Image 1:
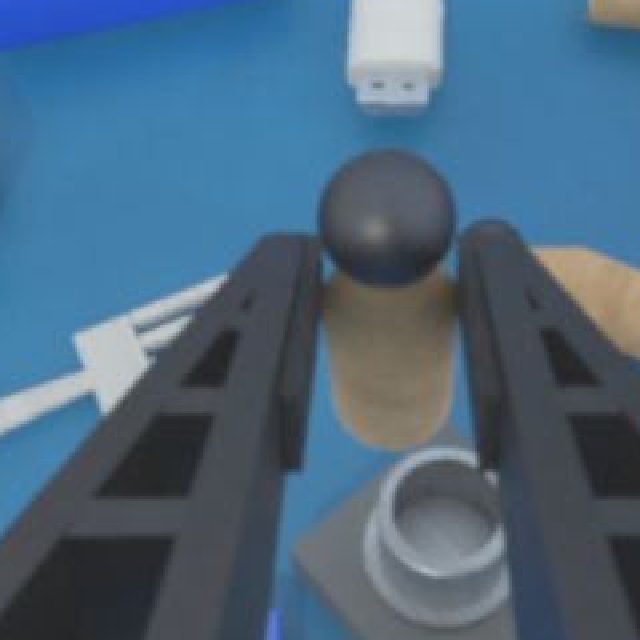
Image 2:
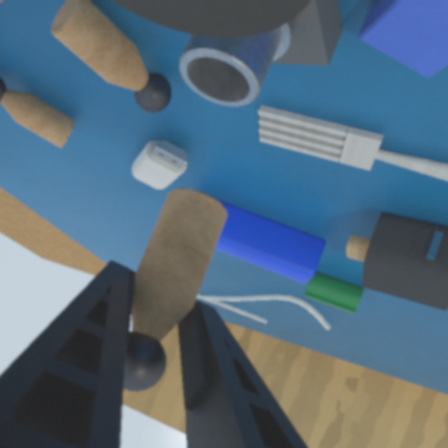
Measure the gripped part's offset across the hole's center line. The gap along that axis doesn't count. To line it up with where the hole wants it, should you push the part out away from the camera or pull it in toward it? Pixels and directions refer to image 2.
Pull in

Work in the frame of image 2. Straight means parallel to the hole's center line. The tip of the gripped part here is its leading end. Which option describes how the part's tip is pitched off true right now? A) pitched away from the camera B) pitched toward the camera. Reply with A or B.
A

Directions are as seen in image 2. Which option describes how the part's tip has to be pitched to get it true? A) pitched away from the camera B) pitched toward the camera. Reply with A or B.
B

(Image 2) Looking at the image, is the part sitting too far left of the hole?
No

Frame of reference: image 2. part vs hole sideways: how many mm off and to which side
6.8 mm, right

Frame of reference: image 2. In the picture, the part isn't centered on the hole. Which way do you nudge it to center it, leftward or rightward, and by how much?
Leftward, 6.8 mm
